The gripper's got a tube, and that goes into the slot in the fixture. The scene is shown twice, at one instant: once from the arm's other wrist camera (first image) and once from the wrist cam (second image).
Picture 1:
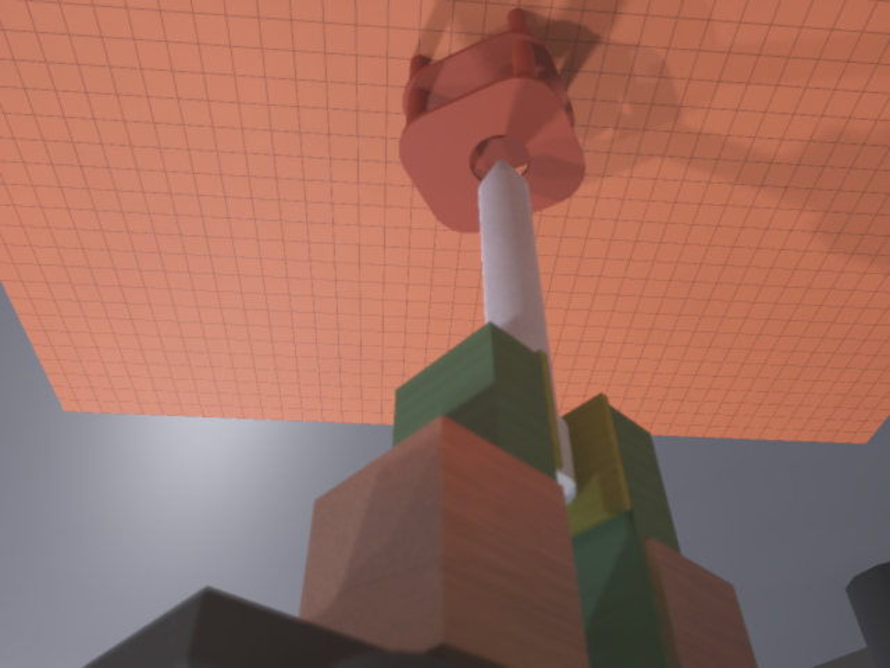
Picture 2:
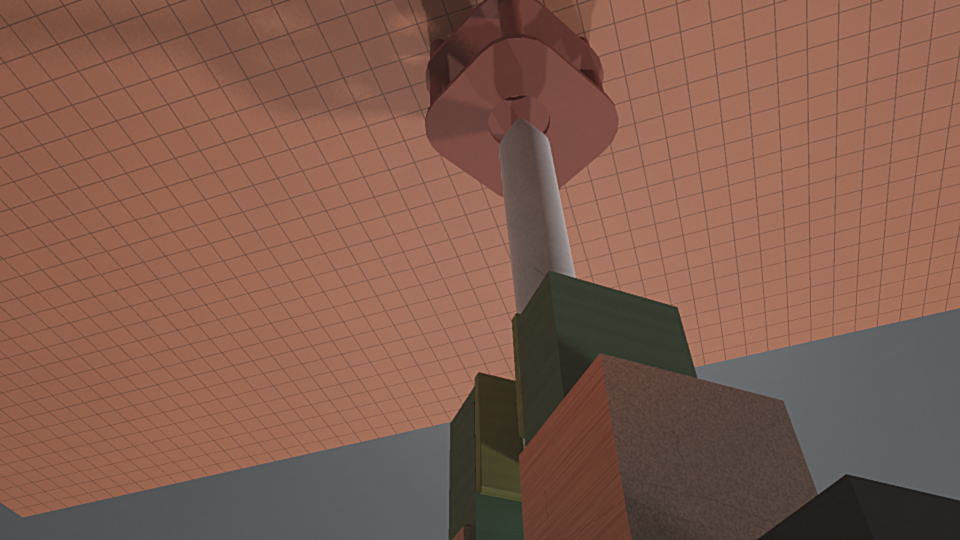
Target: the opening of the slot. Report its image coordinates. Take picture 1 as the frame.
[499, 161]
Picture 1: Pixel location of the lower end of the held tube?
[501, 165]
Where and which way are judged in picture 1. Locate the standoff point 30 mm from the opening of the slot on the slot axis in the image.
[507, 246]
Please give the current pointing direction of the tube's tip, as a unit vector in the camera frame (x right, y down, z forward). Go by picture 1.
[-0.01, -0.72, 0.70]
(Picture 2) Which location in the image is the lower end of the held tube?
[520, 123]
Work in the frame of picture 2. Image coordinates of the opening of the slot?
[519, 122]
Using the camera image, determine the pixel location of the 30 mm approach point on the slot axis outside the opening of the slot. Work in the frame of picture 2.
[531, 206]
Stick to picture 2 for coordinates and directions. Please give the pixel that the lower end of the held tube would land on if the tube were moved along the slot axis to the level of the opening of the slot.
[519, 121]
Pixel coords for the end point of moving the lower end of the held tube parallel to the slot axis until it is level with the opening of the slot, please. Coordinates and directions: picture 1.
[501, 162]
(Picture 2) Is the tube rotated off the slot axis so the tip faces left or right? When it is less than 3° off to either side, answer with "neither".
neither
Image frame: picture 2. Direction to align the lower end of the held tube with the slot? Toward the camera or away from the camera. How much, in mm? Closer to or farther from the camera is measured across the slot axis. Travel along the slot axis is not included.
away, 0.4 mm
